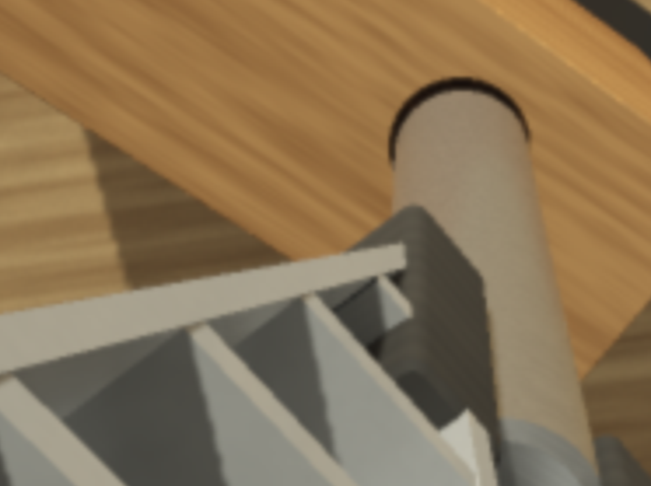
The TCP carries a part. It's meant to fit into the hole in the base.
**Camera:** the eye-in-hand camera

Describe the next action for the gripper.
It's lined up and straight, so guide it straight in.
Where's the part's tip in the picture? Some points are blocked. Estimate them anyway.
(461, 152)
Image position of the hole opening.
(459, 146)
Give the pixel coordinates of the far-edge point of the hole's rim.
(466, 213)
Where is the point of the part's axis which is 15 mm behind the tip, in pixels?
(465, 198)
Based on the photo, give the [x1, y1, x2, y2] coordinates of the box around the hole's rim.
[388, 76, 530, 213]
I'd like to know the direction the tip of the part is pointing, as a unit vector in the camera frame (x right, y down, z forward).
[0.00, -0.42, 0.91]
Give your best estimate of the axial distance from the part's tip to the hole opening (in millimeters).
2.0 mm
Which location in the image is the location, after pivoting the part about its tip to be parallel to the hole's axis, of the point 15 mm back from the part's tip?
(465, 197)
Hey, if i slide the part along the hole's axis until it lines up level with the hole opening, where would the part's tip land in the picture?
(460, 147)
